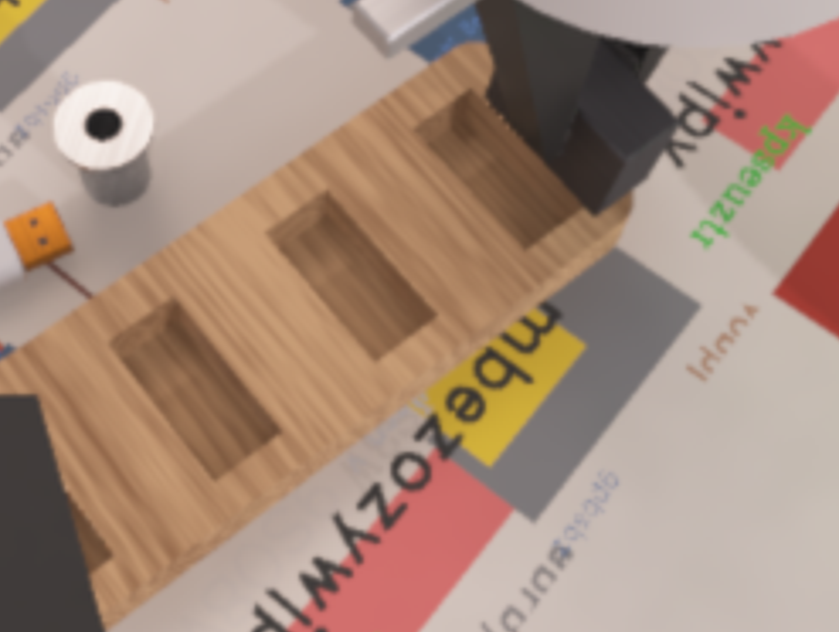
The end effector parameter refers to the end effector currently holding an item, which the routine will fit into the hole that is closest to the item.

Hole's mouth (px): [497, 167]
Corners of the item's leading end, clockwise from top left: [487, 99], [534, 66], [641, 180], [593, 216]
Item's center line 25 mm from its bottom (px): [590, 83]
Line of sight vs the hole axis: 29°
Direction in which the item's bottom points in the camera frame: [-0.02, 0.39, 0.92]
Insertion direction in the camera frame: [0.03, 0.43, 0.90]
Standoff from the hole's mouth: 7 mm
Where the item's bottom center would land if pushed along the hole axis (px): [559, 154]
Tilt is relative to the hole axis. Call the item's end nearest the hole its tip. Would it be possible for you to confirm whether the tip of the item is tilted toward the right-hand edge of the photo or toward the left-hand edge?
It is tilted toward the left-hand edge.
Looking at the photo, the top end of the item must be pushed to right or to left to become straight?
left
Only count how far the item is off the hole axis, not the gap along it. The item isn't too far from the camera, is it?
Yes, it is.
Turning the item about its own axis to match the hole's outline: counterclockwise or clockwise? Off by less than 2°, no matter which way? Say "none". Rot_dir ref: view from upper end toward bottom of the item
none
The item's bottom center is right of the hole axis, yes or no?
Yes
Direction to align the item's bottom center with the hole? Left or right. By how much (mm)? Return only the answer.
Left, 12 mm
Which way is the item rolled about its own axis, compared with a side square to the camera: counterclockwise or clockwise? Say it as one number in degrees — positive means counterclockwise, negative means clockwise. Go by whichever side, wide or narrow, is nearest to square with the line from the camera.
-26
